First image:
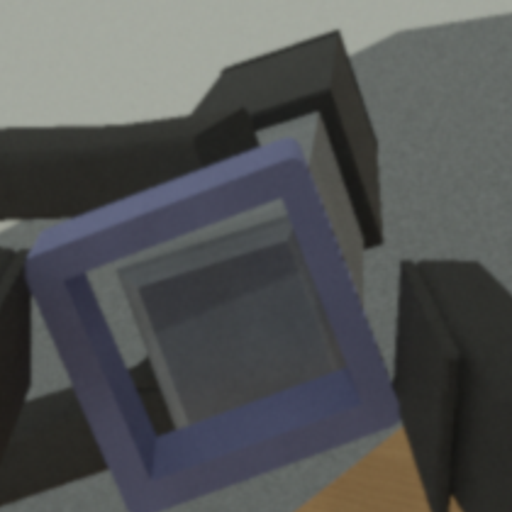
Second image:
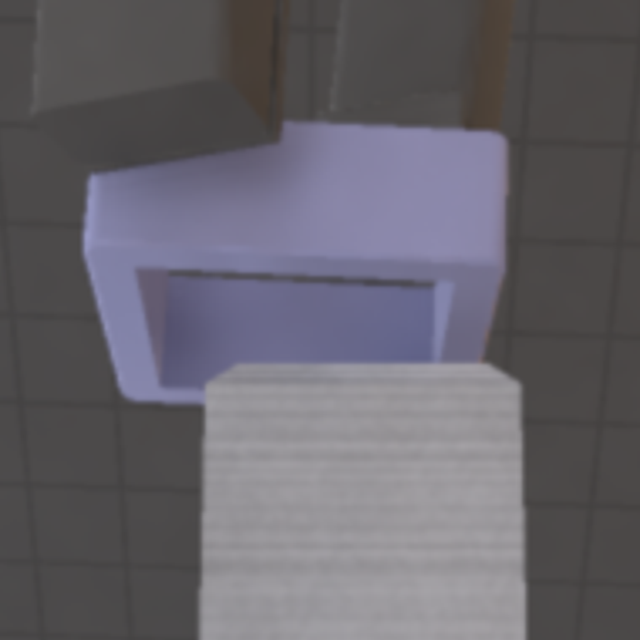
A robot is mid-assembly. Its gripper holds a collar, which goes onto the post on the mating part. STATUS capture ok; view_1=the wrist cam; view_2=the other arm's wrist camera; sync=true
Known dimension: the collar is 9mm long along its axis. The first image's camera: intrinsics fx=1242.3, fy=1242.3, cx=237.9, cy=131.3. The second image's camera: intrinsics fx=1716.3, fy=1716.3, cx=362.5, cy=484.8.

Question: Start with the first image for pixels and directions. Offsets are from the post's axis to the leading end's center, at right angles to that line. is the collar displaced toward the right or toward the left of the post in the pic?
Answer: toward the left
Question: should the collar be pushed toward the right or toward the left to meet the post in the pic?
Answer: toward the right
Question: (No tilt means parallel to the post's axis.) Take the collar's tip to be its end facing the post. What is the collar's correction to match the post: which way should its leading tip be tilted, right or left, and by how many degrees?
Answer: Right, 6 degrees
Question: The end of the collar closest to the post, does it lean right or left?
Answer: It leans left.
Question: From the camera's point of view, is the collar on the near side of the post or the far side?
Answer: The near side.
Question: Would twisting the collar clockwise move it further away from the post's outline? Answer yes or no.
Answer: No
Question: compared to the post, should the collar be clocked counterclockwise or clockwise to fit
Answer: clockwise
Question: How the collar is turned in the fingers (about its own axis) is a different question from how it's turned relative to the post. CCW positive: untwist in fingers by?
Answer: -23°
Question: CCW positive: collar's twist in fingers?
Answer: +23°
